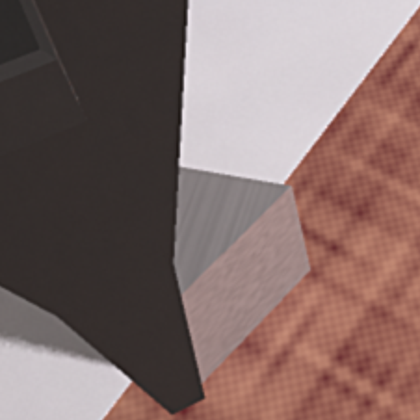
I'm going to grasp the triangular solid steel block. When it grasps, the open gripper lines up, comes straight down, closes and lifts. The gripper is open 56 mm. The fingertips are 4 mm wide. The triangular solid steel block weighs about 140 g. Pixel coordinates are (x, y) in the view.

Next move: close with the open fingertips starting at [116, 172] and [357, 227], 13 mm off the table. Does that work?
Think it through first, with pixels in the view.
Way in: clear.
Between the pads: nothing. They close 4 mm to the side of it.
Answer: No.
